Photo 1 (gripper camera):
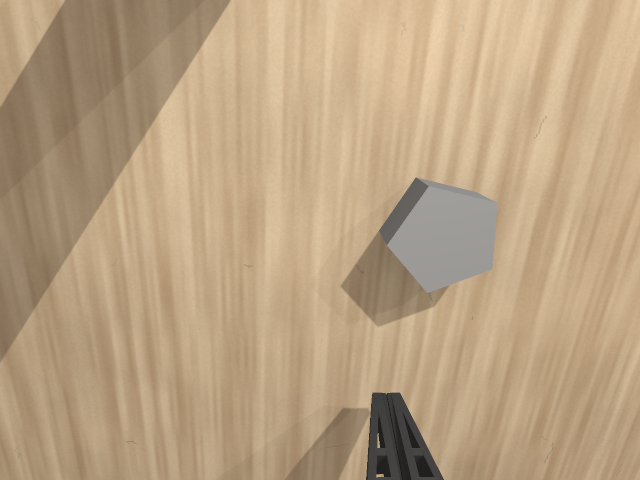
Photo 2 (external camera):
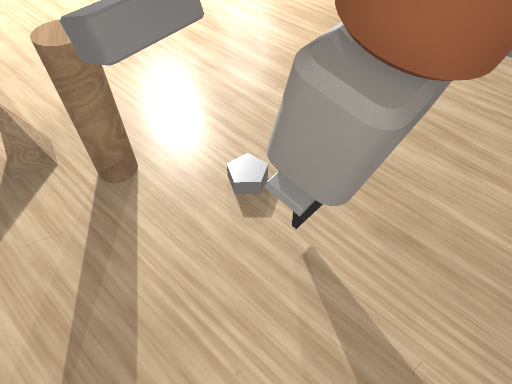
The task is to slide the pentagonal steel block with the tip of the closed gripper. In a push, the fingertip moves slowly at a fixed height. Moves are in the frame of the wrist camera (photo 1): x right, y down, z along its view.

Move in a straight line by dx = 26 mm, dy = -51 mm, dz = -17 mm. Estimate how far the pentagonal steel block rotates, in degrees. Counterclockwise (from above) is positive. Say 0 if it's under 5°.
22
